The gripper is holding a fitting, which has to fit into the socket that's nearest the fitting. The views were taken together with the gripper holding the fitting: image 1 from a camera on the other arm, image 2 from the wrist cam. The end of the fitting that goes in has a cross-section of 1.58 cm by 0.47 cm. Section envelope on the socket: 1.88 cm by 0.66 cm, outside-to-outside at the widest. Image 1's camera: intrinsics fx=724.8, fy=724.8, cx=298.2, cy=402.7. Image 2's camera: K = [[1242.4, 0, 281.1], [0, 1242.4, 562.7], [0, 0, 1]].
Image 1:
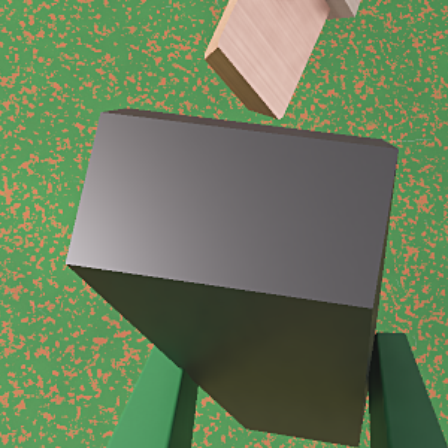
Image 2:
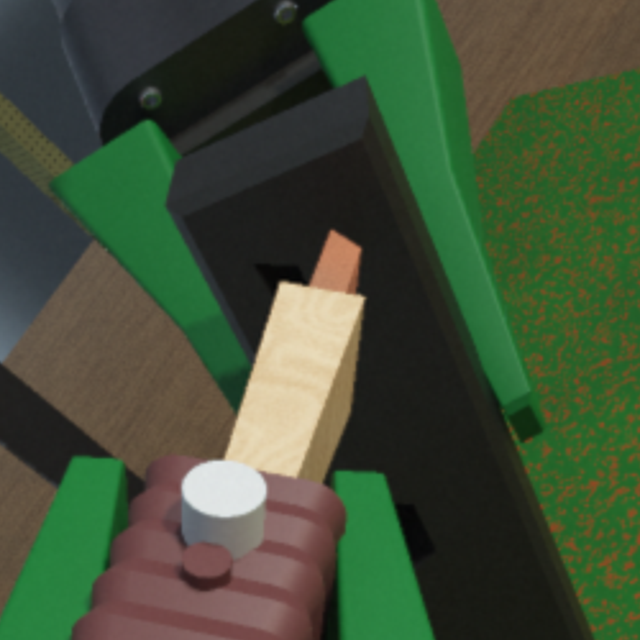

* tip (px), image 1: (238,85)
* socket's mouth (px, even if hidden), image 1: (306,206)
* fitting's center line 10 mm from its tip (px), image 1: (266,25)
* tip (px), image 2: (342,276)
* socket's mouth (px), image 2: (295,304)
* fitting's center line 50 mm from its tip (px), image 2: (267,488)
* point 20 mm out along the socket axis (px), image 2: (293,365)
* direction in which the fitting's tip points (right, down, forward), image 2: [0.22, -0.68, 0.70]
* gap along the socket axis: 13.2 mm
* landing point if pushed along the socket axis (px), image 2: (341,239)
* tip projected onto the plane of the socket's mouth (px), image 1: (221,172)
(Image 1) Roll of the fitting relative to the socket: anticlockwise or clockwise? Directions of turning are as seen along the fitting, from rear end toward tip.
clockwise
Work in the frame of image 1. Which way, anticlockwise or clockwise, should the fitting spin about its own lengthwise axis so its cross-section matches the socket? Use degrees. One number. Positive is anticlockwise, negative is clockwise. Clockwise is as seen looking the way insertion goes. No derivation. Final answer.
29
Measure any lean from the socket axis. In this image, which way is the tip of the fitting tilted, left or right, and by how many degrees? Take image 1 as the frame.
Left, 12 degrees
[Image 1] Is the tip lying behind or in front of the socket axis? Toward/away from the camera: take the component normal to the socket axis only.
in front
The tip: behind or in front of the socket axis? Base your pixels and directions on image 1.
in front
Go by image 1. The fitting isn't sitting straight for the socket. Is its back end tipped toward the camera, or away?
Toward
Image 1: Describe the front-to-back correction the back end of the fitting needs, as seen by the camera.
Leaning away from the camera
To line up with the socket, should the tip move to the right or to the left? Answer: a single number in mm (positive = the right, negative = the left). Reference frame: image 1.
12.7
